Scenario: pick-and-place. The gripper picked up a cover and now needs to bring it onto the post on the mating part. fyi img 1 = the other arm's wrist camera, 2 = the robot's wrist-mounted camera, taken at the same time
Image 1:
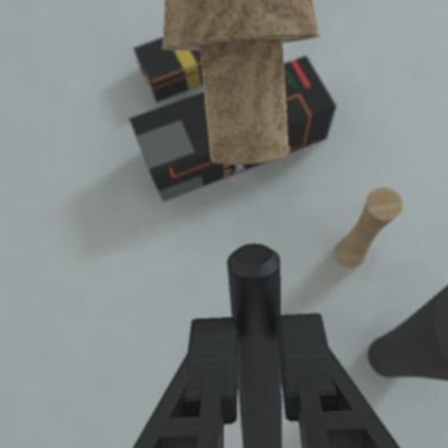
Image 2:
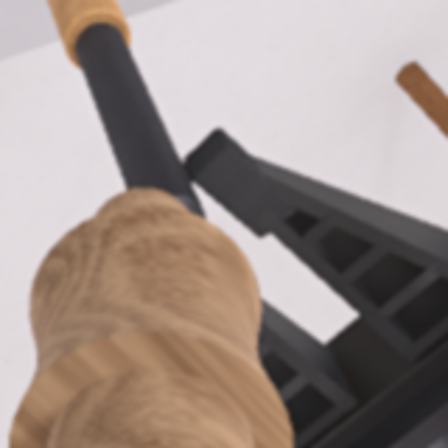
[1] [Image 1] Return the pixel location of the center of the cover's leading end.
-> x=249, y=157
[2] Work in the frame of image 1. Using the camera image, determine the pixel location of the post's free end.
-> x=253, y=254
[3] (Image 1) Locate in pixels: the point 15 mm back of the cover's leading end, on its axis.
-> x=243, y=72
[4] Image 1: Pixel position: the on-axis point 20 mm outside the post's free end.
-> x=248, y=150
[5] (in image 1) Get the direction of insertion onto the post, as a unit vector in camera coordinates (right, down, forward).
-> [0.05, 0.85, 0.52]
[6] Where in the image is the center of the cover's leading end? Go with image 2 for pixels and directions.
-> x=142, y=238
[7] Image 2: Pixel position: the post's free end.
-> x=176, y=229
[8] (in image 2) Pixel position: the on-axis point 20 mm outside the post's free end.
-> x=211, y=312
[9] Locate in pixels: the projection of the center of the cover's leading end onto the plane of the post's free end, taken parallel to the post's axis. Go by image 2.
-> x=122, y=184
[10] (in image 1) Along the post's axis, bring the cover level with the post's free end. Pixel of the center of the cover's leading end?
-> x=252, y=219
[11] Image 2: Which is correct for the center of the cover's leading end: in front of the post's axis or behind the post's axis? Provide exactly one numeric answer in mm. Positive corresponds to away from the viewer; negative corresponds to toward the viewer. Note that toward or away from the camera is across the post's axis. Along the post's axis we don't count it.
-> -10.8
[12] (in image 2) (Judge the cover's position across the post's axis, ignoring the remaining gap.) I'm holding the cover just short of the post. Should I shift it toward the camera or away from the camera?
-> I should shift it away from the camera.
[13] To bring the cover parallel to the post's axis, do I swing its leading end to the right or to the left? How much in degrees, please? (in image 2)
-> 7 degrees left
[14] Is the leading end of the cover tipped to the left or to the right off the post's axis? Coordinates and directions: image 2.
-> Right
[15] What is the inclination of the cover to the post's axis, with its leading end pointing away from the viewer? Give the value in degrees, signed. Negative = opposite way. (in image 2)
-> 12
